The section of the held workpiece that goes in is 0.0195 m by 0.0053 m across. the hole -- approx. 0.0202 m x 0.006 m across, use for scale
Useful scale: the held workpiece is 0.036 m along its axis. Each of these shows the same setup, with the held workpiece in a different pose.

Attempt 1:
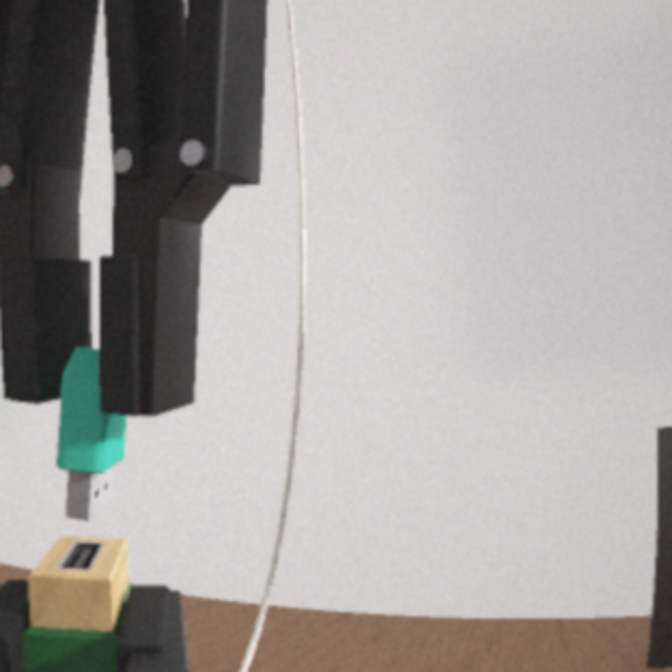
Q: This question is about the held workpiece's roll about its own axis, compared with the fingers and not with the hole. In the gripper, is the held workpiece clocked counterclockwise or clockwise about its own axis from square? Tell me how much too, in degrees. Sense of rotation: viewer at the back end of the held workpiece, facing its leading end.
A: Counterclockwise, 22°
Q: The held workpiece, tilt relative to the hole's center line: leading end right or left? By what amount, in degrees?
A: Left, 5°
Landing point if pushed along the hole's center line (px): (89, 552)

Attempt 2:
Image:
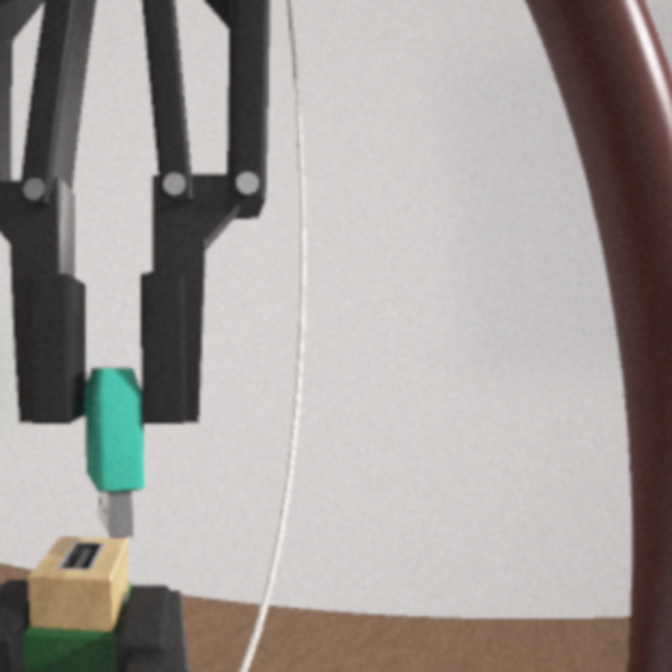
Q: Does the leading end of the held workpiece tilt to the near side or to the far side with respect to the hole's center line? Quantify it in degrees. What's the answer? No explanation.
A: 0°
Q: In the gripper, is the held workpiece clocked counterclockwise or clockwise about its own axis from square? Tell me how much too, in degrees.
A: Counterclockwise, 16°
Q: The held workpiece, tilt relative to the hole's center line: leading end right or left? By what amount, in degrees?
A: Right, 1°
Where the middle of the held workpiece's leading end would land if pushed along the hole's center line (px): (115, 552)

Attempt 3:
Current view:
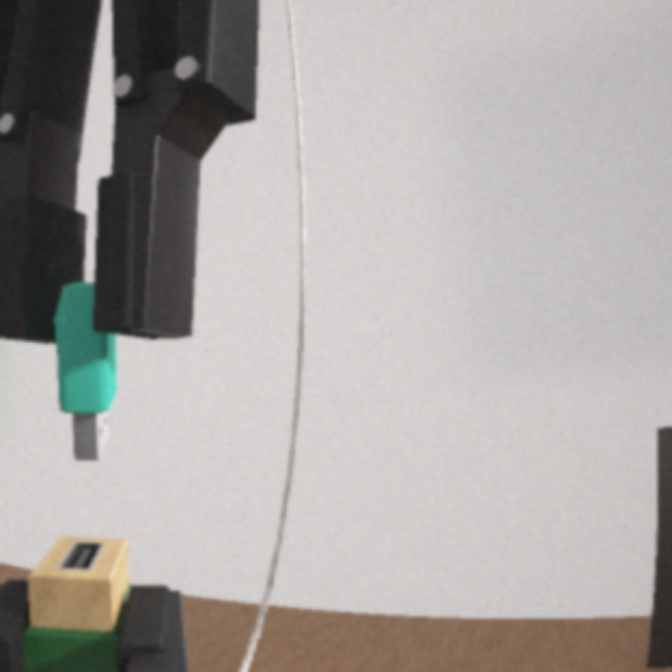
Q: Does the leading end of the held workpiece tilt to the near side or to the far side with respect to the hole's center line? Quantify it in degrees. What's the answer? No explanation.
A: Far side, 8°
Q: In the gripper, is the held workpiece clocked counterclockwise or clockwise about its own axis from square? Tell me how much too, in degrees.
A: Counterclockwise, 31°
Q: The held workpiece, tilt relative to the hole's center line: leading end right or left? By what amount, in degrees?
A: Right, 2°
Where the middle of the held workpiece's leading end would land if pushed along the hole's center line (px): (94, 552)

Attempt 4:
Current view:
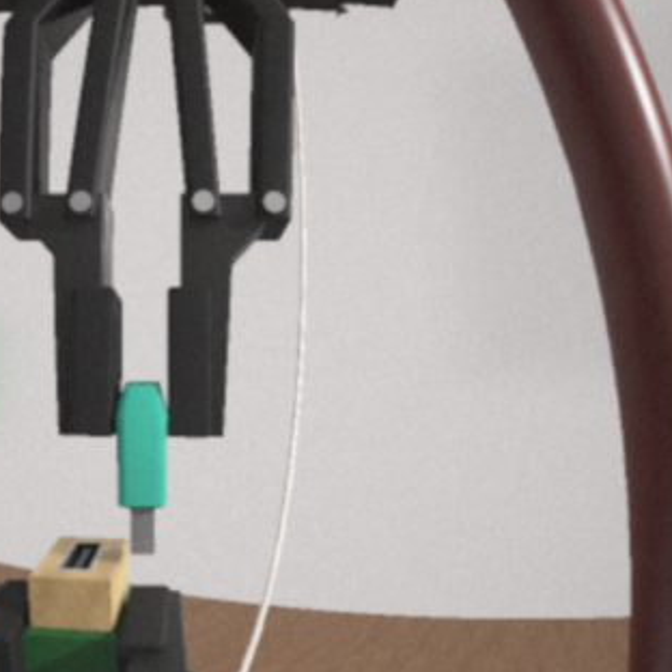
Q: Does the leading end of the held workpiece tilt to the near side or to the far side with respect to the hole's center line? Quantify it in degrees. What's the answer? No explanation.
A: 0°
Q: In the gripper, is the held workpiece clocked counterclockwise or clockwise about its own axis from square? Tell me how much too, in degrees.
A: Counterclockwise, 2°
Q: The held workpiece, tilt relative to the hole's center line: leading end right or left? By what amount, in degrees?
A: 0°
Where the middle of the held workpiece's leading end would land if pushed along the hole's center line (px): (143, 553)

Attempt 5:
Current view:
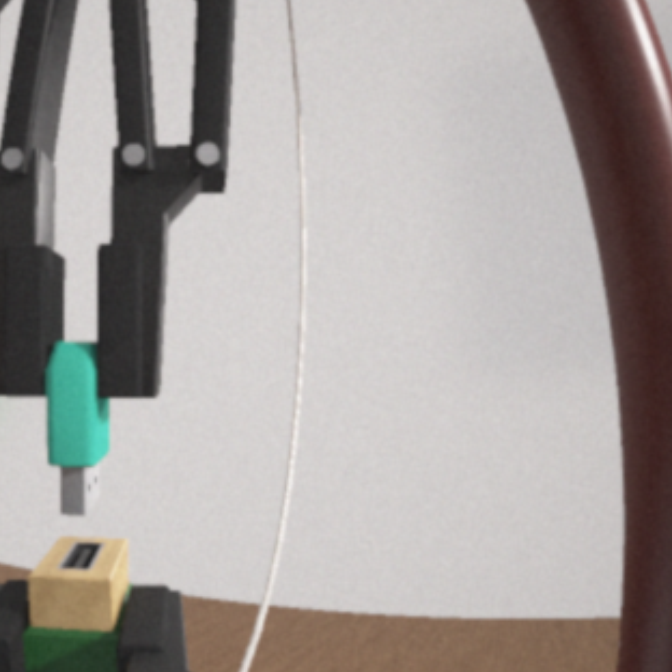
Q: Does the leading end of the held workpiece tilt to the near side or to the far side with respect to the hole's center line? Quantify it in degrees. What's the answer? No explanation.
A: 0°
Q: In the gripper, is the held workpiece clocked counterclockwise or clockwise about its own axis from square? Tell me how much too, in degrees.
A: 0°
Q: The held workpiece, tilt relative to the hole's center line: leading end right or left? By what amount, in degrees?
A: 0°
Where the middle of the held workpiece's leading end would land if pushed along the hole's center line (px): (82, 554)
